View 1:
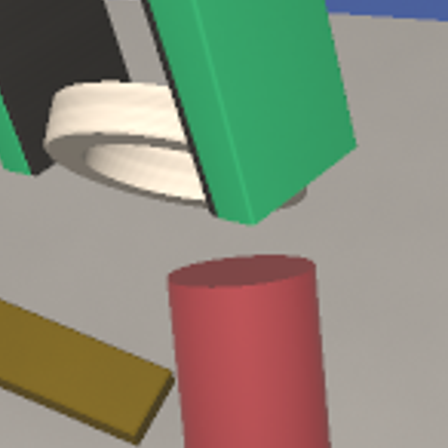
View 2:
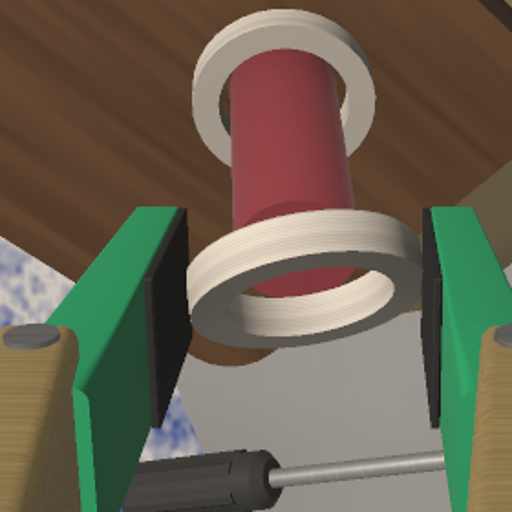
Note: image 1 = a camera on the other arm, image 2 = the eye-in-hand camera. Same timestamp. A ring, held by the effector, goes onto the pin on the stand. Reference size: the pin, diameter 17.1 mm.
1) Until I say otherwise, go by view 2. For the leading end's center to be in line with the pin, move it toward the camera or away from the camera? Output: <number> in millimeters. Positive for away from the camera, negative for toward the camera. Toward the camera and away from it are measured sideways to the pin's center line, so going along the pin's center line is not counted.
8.1
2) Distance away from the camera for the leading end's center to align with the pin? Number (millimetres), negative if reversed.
8.1
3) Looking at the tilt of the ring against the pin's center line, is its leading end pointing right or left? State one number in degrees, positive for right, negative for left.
-4
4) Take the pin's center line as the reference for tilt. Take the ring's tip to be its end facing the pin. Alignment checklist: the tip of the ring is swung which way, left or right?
left
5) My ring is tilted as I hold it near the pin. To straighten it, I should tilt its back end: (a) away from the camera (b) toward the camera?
b
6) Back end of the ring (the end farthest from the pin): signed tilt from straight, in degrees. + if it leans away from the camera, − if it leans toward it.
27°
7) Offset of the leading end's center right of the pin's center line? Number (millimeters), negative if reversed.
0.6
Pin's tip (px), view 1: [241, 270]
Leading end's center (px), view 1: [175, 174]
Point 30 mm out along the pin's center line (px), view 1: [215, 6]
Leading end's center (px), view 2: [303, 263]
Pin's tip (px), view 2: [297, 251]
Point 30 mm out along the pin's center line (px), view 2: [311, 414]
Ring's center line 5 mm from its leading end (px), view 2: [309, 300]
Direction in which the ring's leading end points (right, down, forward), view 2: [-0.18, -0.89, 0.42]
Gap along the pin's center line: 12.5 mm
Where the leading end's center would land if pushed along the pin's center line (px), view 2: [297, 202]
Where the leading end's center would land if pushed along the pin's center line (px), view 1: [187, 285]
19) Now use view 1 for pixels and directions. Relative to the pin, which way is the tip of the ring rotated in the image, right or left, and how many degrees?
Left, 16 degrees
